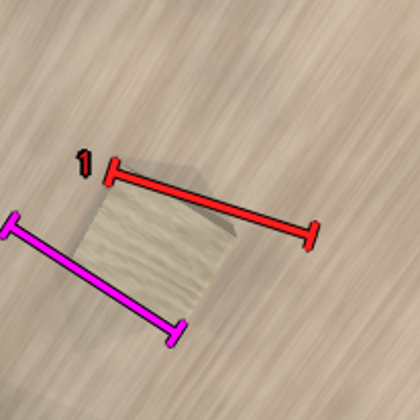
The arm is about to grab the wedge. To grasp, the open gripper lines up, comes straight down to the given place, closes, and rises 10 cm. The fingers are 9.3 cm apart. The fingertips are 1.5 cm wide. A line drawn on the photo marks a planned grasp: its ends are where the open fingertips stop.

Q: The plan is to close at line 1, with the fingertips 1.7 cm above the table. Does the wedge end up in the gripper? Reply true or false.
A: false
